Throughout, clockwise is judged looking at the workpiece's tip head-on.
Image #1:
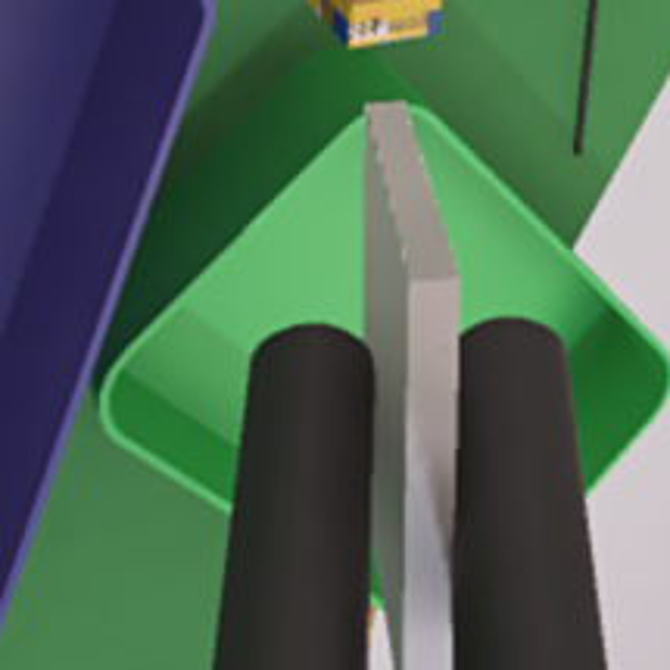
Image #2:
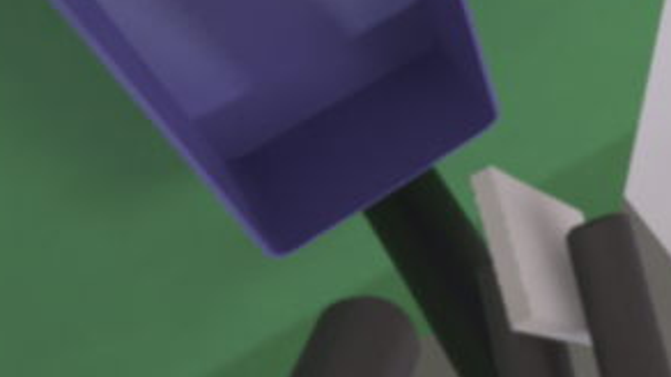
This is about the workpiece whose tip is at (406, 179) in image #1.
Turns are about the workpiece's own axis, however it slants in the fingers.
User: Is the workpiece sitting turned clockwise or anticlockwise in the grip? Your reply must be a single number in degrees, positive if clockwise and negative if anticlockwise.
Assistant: -9
